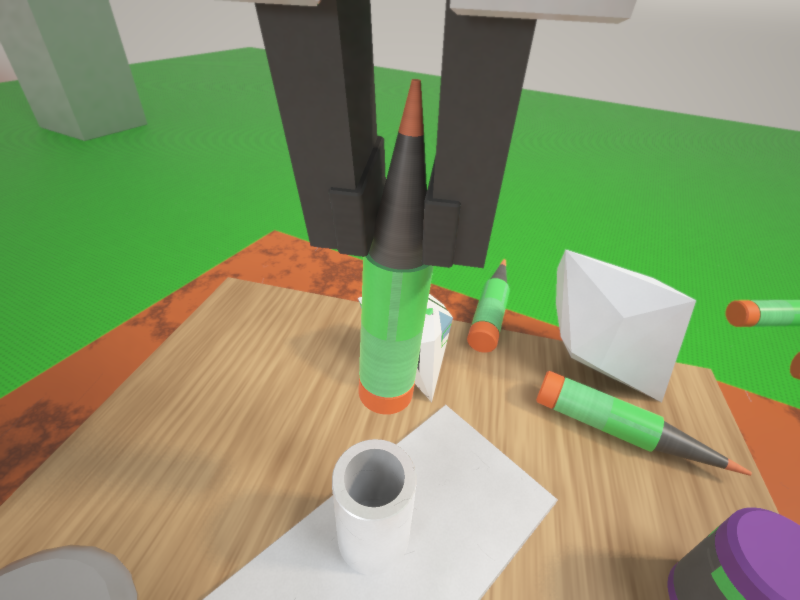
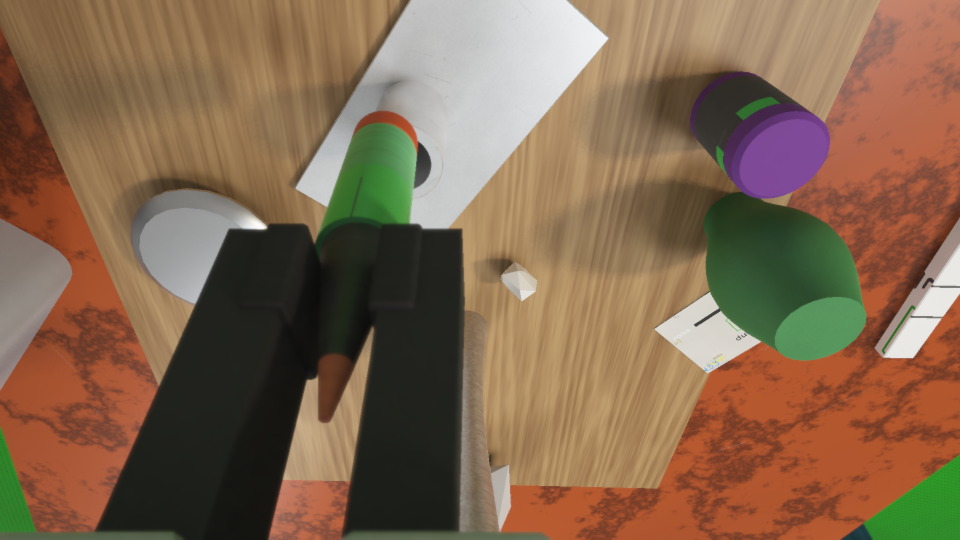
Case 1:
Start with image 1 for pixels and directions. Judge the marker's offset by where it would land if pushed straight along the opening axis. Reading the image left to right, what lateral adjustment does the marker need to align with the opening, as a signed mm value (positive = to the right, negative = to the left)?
-3.1 mm
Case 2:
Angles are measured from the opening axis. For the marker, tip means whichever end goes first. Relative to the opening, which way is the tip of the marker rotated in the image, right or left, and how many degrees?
Left, 2 degrees
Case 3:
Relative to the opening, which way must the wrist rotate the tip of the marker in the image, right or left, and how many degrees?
Right, 2 degrees
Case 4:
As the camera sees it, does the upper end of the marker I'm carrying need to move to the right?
No
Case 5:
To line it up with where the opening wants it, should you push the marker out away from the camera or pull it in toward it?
Pull in
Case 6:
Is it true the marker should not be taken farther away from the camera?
Yes
